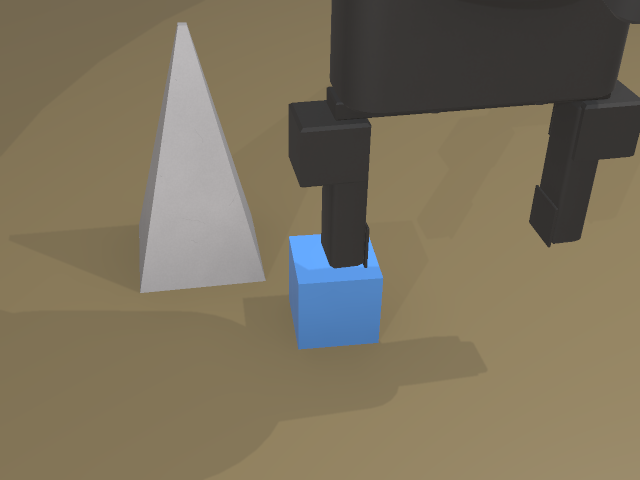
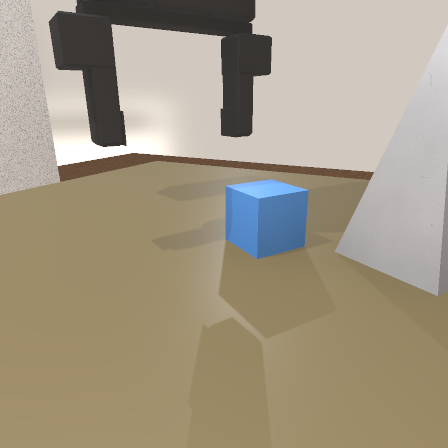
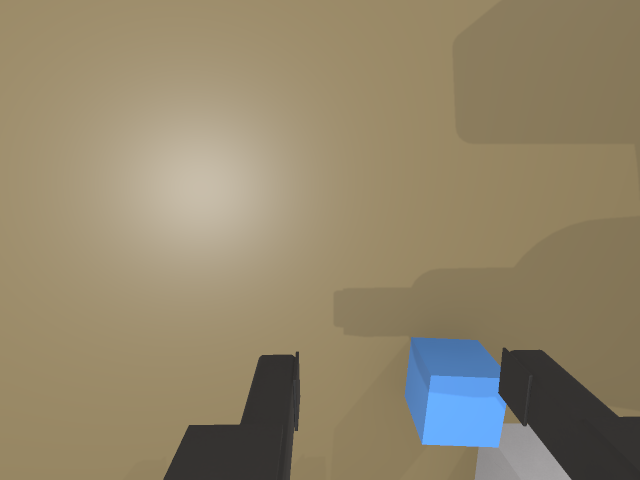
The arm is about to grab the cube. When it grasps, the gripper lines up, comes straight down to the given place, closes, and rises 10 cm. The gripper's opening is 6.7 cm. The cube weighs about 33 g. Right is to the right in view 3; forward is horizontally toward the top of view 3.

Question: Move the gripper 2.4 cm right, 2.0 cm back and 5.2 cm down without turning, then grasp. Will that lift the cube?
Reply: Yes.

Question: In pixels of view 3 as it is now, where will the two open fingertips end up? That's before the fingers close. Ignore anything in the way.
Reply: (354, 350) and (493, 348)
